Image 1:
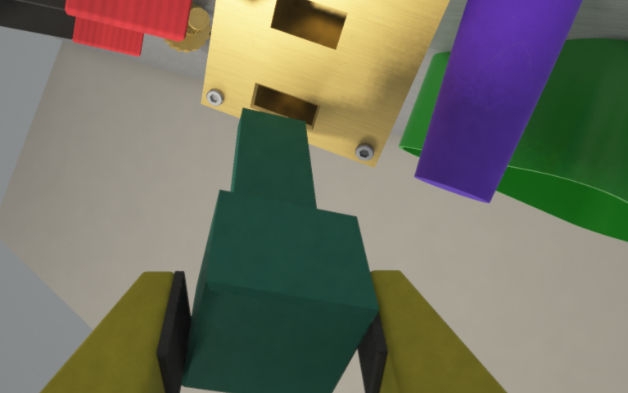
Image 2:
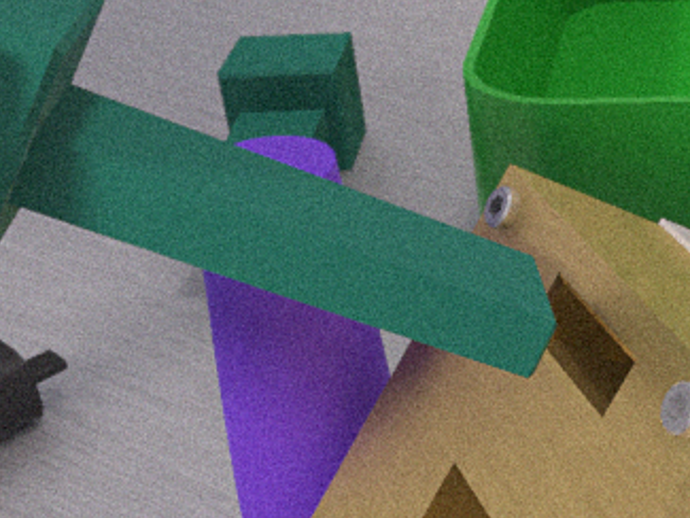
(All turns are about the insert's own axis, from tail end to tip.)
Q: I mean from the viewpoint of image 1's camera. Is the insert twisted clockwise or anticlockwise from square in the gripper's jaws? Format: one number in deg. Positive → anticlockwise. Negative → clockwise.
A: -14
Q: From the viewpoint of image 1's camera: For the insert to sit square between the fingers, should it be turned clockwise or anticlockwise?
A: anticlockwise
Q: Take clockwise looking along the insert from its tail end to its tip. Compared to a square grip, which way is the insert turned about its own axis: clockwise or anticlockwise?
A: clockwise
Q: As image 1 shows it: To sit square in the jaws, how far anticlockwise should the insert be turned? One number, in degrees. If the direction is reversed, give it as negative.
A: 14
